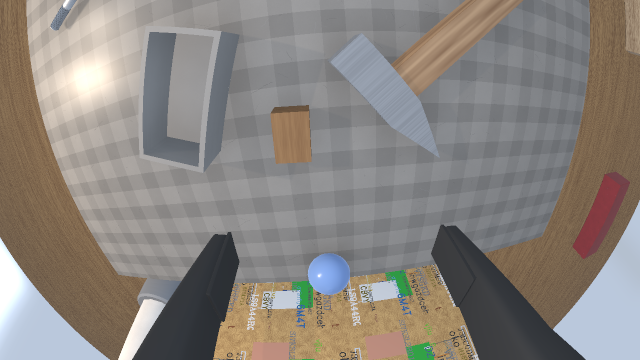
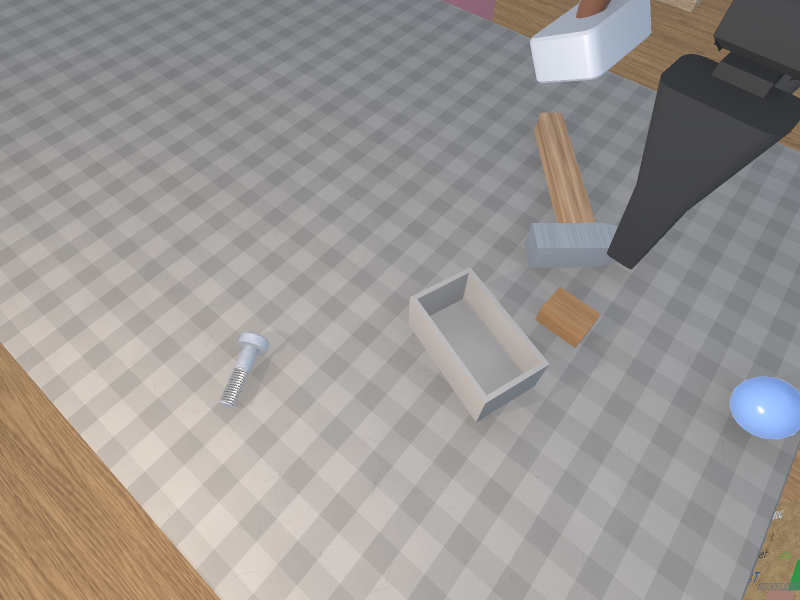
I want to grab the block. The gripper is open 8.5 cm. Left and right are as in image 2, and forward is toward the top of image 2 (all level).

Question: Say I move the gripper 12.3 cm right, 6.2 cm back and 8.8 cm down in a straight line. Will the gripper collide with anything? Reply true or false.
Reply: true
